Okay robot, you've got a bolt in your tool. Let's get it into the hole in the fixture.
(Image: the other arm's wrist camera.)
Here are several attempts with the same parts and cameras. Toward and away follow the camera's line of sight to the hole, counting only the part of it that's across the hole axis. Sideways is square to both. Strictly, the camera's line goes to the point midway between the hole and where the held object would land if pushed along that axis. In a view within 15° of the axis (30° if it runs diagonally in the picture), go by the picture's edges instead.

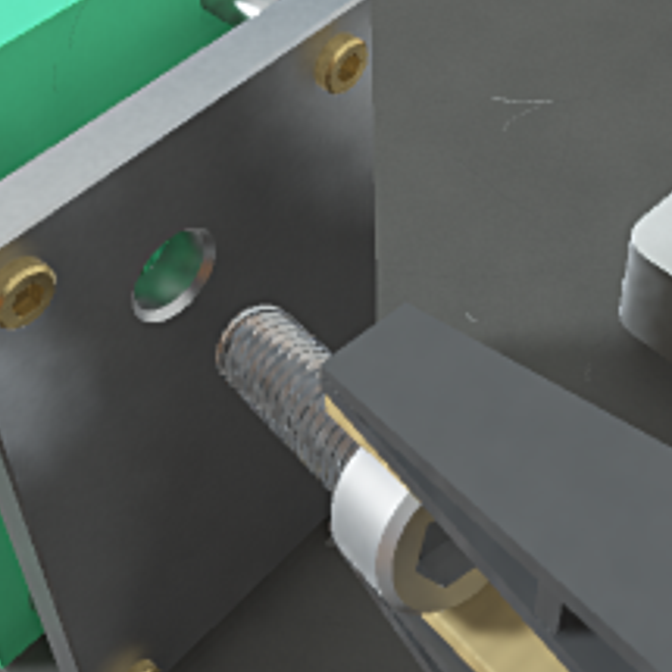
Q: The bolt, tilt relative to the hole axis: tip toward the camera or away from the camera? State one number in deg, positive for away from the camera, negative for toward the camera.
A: 22
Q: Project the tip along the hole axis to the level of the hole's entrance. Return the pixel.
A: (164, 273)

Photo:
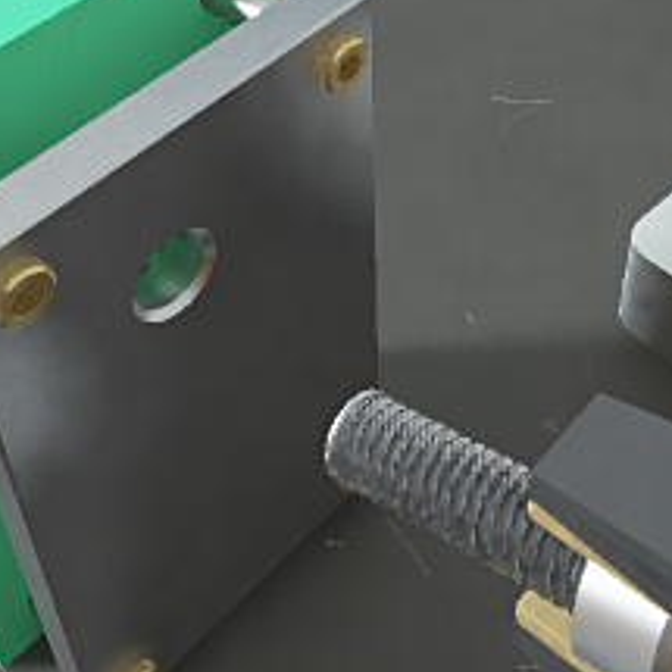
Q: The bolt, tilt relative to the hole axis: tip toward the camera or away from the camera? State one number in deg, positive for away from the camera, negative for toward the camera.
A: 7
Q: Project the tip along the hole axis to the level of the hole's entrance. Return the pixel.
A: (146, 268)

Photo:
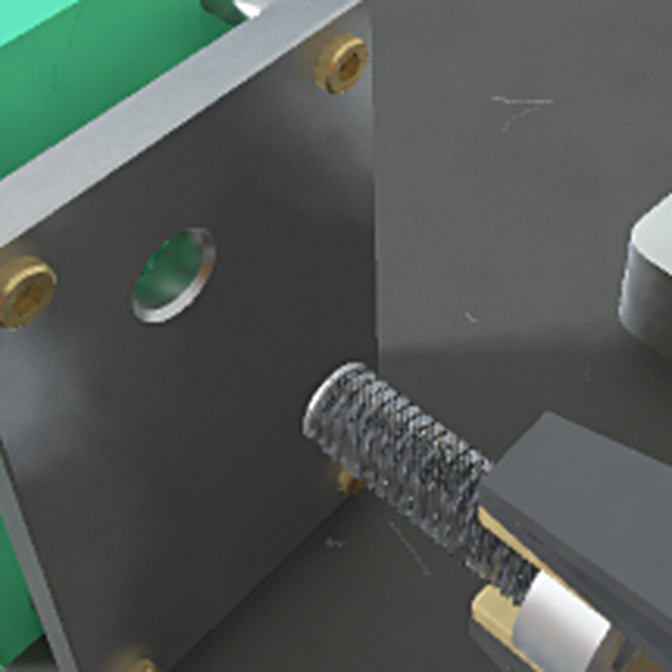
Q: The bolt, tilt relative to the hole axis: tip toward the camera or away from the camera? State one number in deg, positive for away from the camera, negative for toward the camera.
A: 0
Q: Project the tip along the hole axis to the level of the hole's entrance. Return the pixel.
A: (175, 275)

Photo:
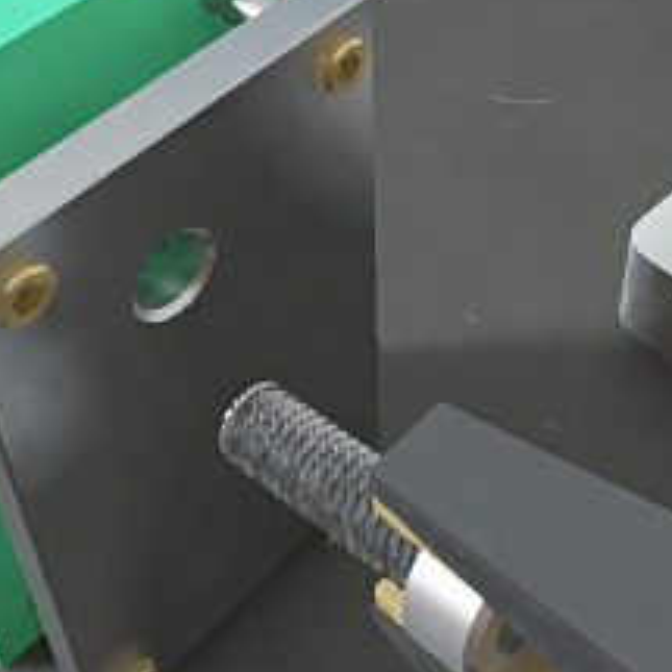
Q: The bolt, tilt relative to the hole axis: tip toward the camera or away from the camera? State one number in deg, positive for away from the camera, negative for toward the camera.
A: 9
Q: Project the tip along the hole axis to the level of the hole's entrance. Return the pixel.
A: (151, 336)

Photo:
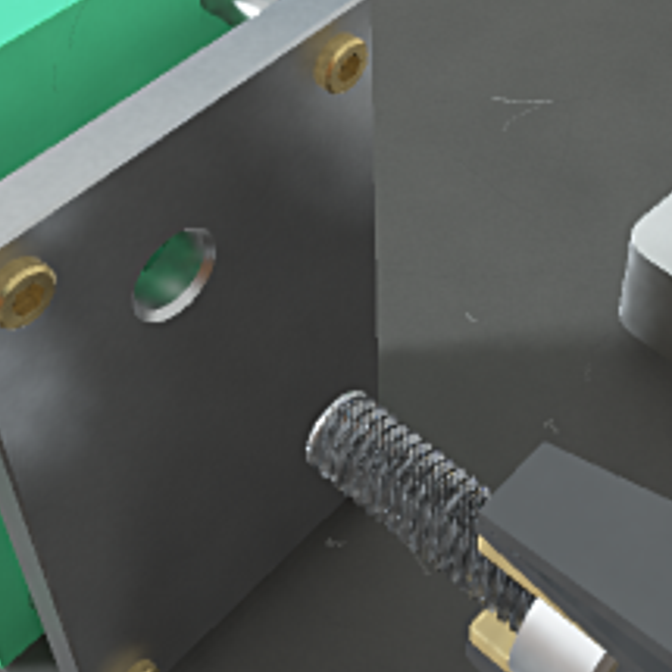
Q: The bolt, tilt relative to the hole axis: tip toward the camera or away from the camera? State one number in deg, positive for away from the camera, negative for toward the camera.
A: 0
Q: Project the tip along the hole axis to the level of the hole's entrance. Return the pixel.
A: (180, 303)
